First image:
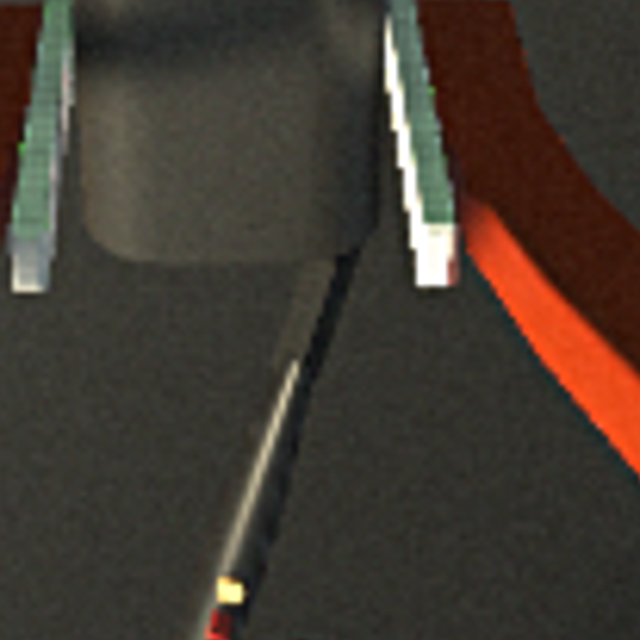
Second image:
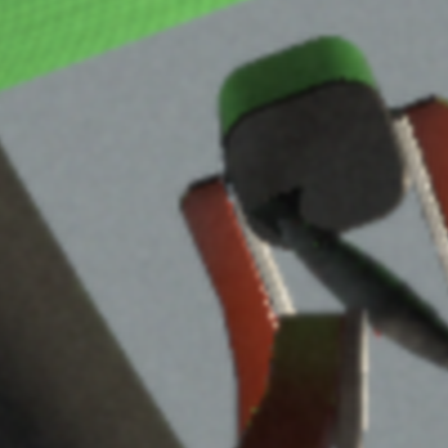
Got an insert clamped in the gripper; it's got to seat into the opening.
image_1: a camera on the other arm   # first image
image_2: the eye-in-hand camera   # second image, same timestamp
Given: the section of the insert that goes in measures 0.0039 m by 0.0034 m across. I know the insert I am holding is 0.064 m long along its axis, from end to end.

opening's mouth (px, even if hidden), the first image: (297, 212)
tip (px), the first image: (337, 248)
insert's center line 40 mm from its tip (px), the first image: (213, 623)
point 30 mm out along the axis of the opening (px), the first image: (297, 518)
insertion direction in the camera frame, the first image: [-0.04, -0.89, -0.46]
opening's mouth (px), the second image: (289, 201)
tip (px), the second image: (264, 211)
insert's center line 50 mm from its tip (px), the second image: (407, 318)
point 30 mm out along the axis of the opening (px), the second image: (305, 285)
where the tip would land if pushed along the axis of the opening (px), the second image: (263, 201)
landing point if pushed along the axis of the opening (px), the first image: (337, 202)

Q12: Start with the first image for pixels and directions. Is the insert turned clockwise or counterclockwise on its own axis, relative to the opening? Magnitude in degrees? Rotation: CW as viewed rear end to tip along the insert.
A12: Unclear from this view: somewhere between 17° clockwise and 19° counterclockwise. I'd look again from closer, or from another side.

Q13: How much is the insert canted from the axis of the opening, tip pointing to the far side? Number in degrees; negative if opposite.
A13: 0

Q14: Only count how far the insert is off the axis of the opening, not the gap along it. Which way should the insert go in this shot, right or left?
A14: It should go left.

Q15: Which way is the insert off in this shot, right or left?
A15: It's off to the right.

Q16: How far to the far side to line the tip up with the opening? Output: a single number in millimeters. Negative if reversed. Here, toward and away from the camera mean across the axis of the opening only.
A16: -1

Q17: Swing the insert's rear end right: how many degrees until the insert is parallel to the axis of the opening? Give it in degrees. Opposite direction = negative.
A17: 15

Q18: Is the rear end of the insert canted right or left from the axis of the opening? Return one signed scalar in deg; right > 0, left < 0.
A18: -15

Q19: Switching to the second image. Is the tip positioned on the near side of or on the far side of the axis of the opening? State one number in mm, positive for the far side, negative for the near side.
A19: -1

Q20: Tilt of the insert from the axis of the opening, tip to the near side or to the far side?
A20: far side

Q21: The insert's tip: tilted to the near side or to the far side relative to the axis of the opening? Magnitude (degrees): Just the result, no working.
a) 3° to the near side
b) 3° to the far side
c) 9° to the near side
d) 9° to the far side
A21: b
